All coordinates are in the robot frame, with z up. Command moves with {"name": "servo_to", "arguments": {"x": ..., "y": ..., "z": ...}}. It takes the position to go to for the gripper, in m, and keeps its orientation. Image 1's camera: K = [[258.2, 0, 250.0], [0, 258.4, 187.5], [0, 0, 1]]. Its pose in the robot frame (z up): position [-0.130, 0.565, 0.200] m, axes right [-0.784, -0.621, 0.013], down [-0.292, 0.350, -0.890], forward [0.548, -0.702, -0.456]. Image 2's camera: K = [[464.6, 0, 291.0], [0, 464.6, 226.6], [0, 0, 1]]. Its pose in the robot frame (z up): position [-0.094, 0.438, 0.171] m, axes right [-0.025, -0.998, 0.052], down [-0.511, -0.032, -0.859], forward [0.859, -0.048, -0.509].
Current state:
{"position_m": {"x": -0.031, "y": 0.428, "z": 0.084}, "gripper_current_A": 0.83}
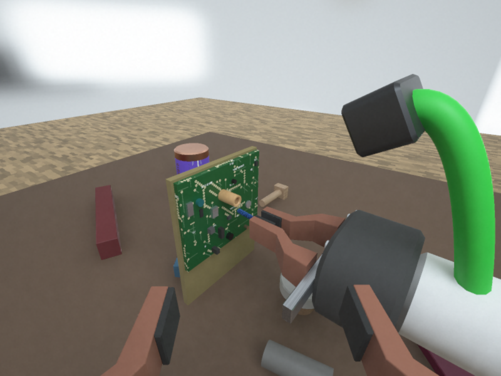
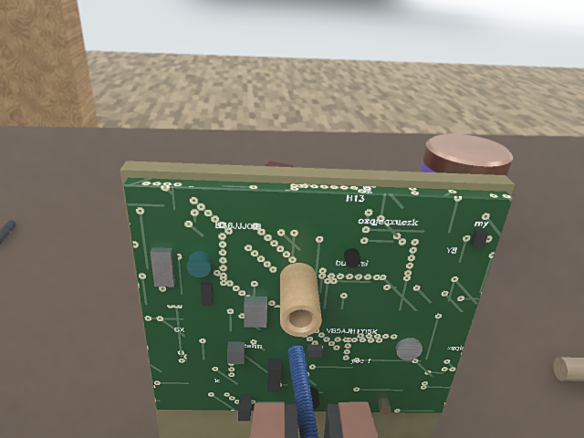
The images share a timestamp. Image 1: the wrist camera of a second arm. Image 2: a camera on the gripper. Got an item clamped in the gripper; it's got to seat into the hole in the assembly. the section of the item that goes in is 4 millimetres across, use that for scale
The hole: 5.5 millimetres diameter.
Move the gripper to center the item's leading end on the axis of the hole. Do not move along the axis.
{"name": "servo_to", "arguments": {"x": -0.031, "y": 0.427, "z": 0.092}}
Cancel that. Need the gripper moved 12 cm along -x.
{"name": "servo_to", "arguments": {"x": -0.151, "y": 0.428, "z": 0.084}}
